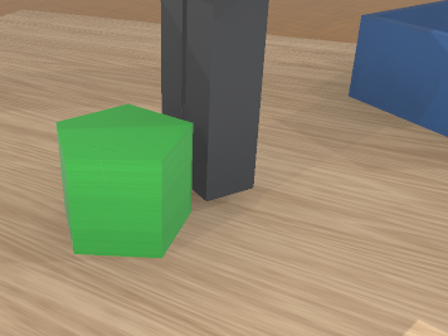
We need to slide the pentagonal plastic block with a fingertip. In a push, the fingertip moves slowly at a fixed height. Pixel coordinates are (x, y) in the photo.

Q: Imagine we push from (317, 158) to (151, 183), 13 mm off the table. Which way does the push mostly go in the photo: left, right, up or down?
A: left

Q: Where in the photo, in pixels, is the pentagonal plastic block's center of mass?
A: (122, 178)

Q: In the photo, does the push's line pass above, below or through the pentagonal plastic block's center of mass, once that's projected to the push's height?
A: Through it

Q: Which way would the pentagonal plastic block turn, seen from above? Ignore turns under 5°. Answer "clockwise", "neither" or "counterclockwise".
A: neither
